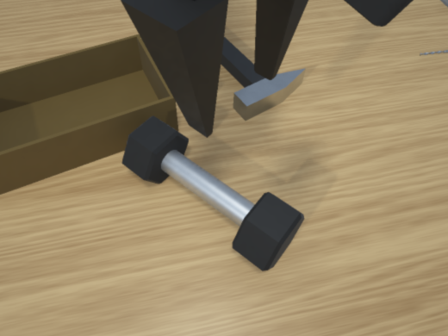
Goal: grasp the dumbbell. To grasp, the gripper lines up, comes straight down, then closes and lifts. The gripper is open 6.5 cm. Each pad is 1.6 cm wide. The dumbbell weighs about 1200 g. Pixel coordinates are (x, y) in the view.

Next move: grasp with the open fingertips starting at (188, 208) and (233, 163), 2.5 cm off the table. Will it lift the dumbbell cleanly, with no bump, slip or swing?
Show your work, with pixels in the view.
Way in: clear.
The fingers overlap it by 1.5 cm from their tips.
Width at the pads: 2.3 cm
Once gripped, the pads press on it head-on.
Weight: about 1200 g
Center of mass: (208, 187), 0.1 cm horizontally from the middle of where it's gripped
The pads can hold that.
Answer: Yes
